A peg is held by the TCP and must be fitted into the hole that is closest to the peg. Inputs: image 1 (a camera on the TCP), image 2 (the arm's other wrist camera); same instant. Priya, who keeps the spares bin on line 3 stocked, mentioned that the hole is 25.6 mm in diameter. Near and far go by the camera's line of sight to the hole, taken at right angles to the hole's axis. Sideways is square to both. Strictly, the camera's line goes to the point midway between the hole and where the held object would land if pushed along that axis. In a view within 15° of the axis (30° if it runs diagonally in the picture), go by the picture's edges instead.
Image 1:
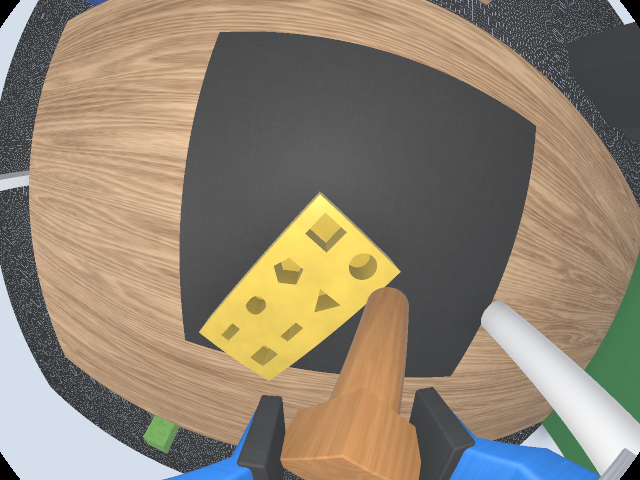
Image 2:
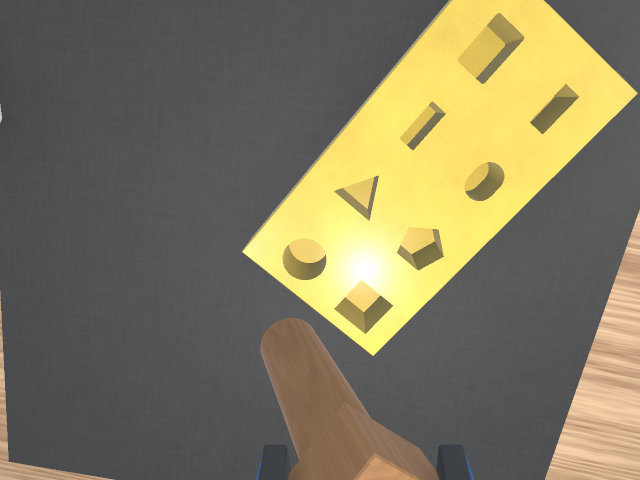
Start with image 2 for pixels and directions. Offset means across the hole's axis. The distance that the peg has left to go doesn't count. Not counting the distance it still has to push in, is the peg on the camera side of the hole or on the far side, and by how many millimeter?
On the far side, 9 mm.
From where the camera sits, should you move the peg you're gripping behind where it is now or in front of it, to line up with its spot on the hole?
In front
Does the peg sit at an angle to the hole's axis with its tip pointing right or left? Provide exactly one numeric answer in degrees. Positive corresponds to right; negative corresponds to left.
-18
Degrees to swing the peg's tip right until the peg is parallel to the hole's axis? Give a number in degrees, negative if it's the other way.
+18
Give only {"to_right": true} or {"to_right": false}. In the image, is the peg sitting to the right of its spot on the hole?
{"to_right": true}
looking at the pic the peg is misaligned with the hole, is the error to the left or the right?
to the right
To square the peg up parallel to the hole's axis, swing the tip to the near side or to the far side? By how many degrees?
7 degrees to the near side
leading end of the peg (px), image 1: x=387, y=306
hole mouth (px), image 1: x=363, y=266
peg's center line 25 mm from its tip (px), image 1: x=382, y=332
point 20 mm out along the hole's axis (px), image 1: x=367, y=276
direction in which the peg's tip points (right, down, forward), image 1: [0.34, -0.27, 0.90]
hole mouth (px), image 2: x=304, y=259
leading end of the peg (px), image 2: x=288, y=344
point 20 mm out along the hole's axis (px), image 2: x=301, y=271
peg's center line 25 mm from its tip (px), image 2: x=303, y=374
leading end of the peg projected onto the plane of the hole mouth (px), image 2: x=306, y=274
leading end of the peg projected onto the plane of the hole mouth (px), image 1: x=363, y=256
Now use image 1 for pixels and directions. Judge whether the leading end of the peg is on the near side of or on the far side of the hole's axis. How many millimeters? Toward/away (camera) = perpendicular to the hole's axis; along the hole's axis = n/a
9 mm to the near side
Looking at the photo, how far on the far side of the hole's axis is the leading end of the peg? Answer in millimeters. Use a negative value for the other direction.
-9
